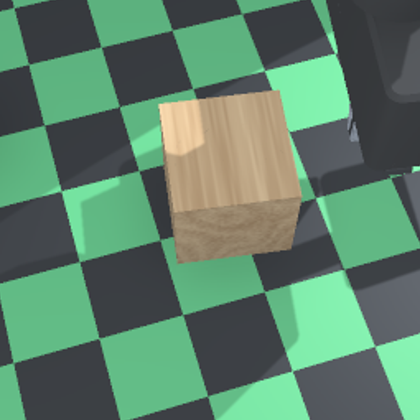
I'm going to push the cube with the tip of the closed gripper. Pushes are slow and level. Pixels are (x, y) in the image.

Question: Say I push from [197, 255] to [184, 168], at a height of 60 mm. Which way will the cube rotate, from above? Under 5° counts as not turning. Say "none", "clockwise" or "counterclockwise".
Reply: clockwise
